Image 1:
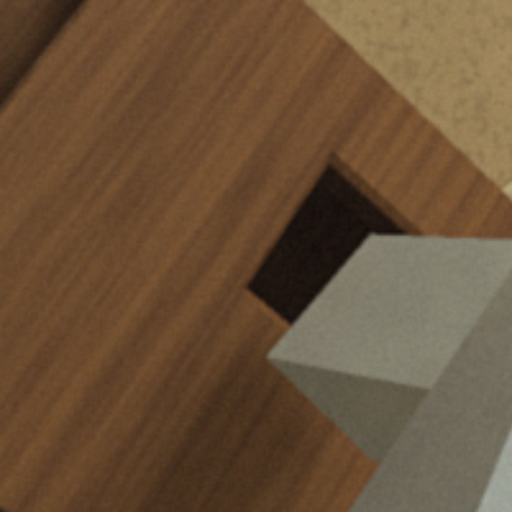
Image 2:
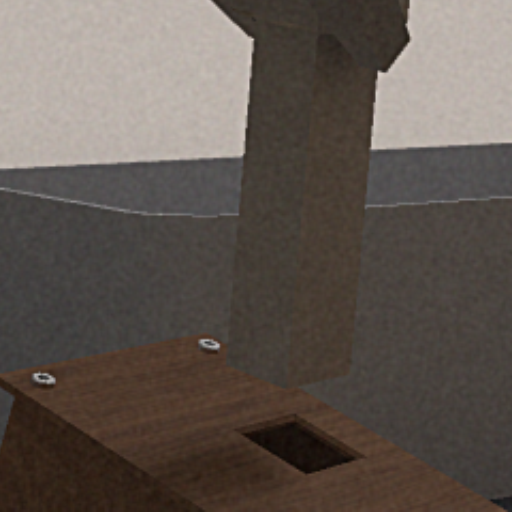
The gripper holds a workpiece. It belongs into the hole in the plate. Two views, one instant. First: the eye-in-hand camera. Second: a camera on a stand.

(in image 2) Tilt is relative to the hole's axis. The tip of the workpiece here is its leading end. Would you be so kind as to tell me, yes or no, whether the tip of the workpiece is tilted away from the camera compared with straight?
No
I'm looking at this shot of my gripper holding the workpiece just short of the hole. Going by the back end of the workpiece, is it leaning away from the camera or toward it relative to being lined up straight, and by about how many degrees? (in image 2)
Away from the camera, 3°
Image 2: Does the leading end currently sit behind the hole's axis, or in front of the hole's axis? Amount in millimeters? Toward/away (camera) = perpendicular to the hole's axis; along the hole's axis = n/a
In front, 6.0 mm
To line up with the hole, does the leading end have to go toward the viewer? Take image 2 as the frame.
No
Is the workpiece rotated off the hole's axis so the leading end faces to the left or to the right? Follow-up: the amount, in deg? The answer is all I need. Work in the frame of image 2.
Right, 11°
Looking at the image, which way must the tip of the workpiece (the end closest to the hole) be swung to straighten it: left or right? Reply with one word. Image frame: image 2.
left
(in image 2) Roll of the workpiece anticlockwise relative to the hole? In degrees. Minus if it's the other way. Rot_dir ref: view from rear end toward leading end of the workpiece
-7
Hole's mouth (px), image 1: (341, 266)
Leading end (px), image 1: (371, 346)
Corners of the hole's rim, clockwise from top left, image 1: (333, 162), (425, 245), (348, 370), (249, 288)
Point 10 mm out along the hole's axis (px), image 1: (398, 275)
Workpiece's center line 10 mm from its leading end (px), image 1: (416, 353)
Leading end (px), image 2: (287, 369)
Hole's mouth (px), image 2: (300, 443)
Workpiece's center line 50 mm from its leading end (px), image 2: (314, 73)
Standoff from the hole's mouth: 14.4 mm
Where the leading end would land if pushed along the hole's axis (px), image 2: (264, 447)
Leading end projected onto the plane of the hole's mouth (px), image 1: (287, 328)
